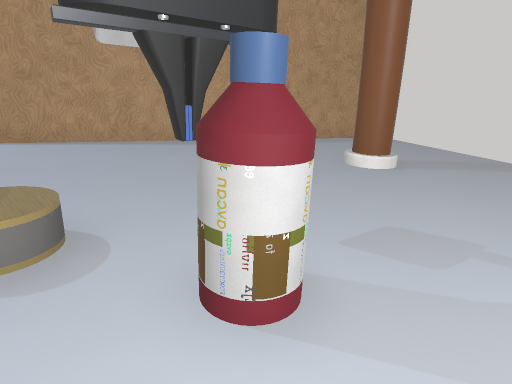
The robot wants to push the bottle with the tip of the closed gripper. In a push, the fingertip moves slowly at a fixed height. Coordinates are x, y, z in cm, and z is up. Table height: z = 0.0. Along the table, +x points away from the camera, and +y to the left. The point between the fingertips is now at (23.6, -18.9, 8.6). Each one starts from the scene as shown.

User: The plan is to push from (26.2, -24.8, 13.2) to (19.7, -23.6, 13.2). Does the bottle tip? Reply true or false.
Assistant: true

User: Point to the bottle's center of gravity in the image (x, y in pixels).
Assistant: (253, 200)

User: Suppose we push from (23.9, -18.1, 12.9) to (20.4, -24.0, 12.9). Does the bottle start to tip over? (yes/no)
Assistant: yes

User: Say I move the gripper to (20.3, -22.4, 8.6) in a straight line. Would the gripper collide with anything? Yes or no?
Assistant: Yes
